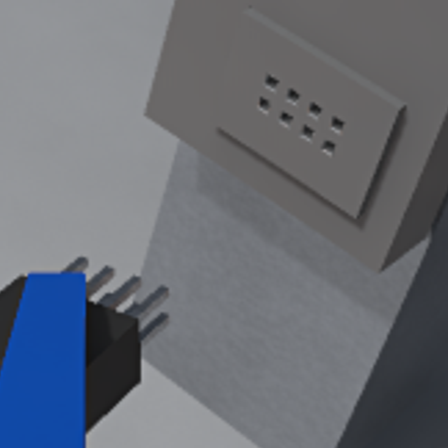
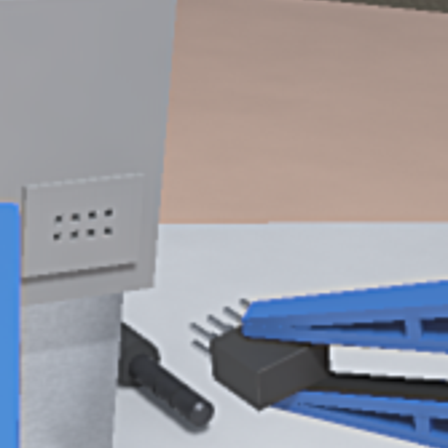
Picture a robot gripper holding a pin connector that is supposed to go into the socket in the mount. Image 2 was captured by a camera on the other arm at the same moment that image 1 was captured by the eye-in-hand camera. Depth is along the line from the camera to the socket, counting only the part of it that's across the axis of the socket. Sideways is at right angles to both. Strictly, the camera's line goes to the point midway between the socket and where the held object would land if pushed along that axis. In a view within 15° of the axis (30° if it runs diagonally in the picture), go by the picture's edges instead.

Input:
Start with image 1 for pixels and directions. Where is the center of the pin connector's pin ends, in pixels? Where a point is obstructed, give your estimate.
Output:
(124, 289)
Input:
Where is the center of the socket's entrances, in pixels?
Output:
(299, 115)
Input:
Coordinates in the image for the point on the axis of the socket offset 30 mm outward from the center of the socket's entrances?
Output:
(152, 198)
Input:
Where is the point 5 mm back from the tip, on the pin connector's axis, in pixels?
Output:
(97, 312)
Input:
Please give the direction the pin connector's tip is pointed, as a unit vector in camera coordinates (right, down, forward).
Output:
[0.58, -0.55, 0.60]
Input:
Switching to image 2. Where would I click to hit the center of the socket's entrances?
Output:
(83, 226)
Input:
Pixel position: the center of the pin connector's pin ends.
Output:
(218, 322)
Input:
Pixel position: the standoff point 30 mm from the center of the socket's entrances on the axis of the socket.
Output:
(163, 282)
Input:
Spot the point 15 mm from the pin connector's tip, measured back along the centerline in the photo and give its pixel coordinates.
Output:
(272, 359)
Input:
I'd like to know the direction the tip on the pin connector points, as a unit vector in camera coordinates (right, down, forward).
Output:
[-0.52, -0.42, 0.74]
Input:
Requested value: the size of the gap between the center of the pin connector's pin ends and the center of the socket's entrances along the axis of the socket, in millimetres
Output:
39.9
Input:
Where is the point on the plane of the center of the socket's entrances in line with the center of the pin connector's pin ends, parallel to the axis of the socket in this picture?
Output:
(108, 244)
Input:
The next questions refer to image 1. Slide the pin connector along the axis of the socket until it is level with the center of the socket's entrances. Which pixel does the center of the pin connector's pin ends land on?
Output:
(324, 164)
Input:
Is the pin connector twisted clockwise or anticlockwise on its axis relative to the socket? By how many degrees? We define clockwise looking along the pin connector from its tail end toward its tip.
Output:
15° anticlockwise
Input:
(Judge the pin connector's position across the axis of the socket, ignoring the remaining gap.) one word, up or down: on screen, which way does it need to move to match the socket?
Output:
up
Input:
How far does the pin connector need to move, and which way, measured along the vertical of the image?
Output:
7.0 mm toward the top
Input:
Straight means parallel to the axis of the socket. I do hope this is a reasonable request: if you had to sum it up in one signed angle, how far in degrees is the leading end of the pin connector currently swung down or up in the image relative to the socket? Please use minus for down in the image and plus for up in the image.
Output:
+7°
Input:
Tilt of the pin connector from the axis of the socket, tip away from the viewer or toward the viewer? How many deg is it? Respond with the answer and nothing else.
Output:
1° away
